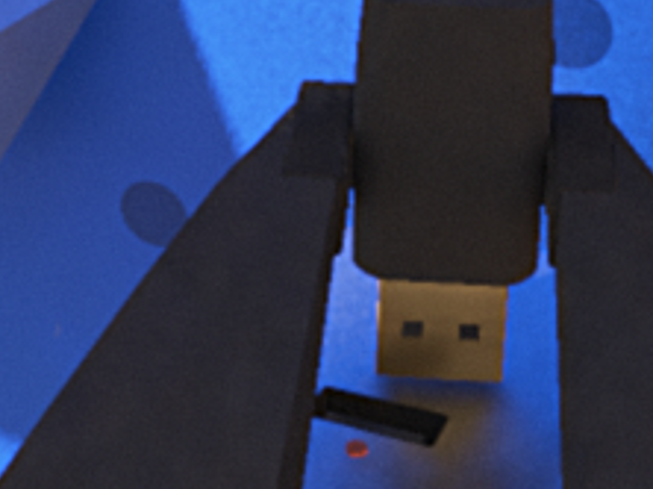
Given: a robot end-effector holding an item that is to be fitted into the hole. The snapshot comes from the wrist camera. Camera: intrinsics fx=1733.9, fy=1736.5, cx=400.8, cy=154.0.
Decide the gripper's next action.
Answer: Roll the item 17° clockwise, as seen from its rear end. Move the item 5.6 mm left and 6.5 mm toward the camera. Then guide it straight in.
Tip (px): [439, 366]
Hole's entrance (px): [377, 415]
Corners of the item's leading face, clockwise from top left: [377, 349], [502, 356], [502, 384], [374, 377]
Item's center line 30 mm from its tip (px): [453, 85]
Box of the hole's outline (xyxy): [302, 384, 451, 448]
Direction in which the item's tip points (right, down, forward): [-0.03, 0.87, 0.49]
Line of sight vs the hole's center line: 52°
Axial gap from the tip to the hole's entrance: 1.2 mm
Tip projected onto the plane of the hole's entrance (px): [438, 376]
